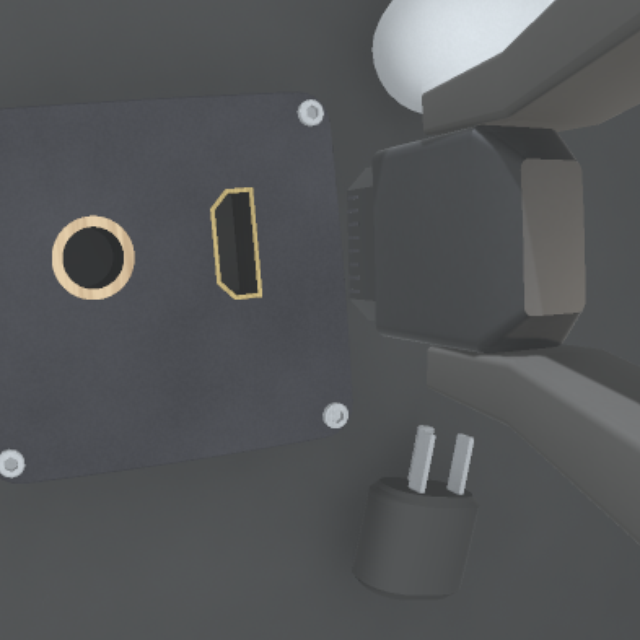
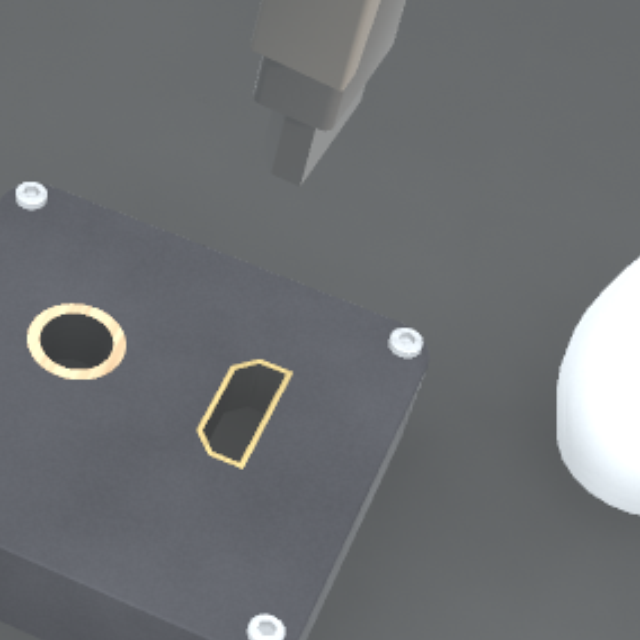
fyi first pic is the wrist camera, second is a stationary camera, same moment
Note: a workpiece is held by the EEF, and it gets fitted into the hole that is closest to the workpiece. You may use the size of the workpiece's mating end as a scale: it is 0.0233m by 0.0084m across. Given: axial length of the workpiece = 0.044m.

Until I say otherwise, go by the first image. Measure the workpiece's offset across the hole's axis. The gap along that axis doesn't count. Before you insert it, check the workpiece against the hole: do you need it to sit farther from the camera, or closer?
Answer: Farther
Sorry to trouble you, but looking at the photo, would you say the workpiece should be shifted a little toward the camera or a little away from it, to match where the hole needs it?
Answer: away
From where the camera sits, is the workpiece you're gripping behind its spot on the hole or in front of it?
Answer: In front
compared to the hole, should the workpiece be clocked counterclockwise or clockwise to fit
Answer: counterclockwise
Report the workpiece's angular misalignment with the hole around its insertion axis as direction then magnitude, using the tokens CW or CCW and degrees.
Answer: CW 4
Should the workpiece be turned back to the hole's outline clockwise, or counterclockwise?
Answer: counterclockwise
